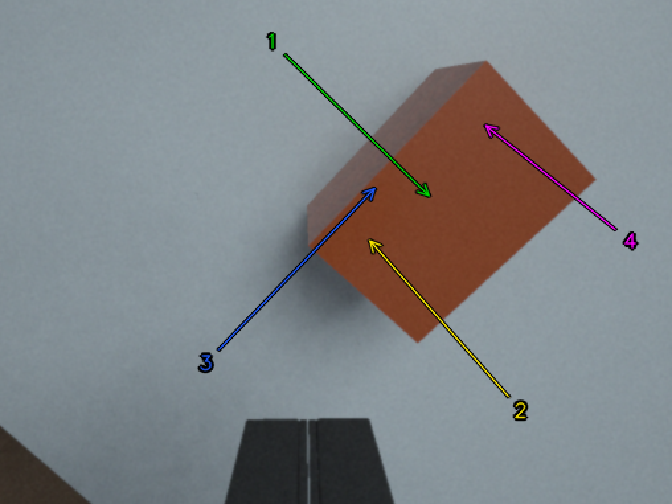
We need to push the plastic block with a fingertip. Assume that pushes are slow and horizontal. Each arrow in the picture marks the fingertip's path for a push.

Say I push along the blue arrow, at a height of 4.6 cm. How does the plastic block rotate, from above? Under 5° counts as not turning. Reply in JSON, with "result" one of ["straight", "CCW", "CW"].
{"result": "CW"}
